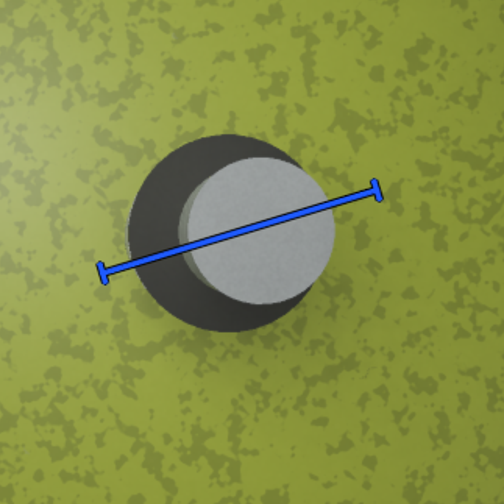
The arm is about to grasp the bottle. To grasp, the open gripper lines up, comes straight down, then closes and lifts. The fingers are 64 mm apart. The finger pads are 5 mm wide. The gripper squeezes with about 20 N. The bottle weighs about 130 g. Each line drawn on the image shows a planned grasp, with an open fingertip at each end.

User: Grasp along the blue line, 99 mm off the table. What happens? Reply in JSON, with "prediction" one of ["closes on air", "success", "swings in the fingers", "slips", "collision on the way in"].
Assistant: {"prediction": "success"}
